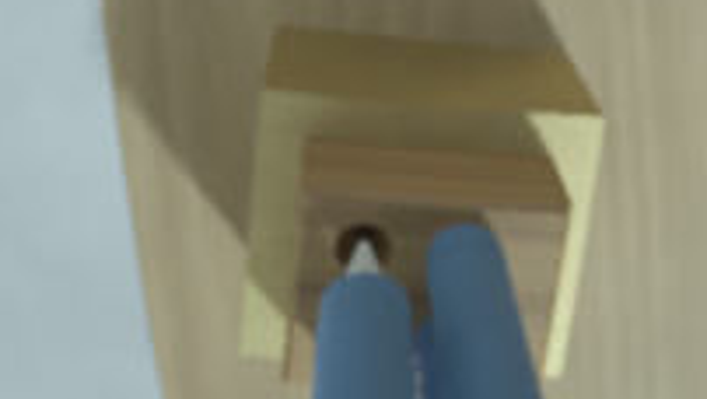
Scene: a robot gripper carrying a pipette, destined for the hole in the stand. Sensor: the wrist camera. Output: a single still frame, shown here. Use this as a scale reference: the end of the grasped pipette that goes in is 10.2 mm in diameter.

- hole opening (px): [363, 248]
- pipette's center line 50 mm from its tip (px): [366, 386]
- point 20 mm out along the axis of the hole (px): [364, 297]
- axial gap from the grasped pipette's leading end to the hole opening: 5 mm
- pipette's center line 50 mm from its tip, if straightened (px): [366, 386]
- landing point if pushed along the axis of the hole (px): [363, 234]
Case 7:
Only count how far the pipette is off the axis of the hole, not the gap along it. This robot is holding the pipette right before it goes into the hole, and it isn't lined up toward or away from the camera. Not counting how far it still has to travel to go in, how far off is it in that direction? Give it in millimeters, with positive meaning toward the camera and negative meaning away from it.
+3 mm
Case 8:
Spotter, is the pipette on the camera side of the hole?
Yes
